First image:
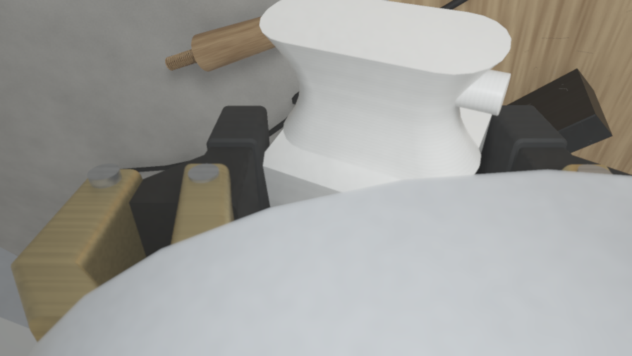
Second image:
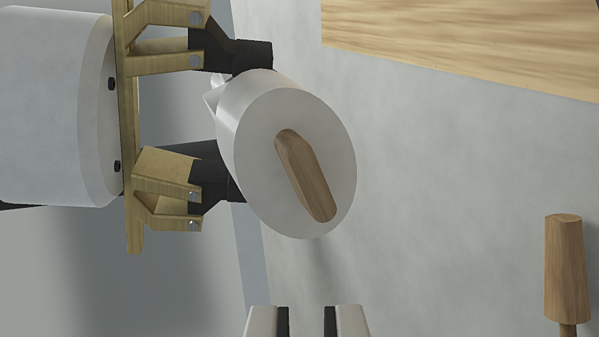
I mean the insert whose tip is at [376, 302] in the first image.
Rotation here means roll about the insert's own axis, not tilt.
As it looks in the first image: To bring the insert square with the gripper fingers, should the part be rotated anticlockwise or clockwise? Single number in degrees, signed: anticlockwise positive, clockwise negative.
26.7
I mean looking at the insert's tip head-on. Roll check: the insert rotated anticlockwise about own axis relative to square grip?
Yes
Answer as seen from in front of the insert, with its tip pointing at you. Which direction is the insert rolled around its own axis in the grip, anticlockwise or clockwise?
Anticlockwise
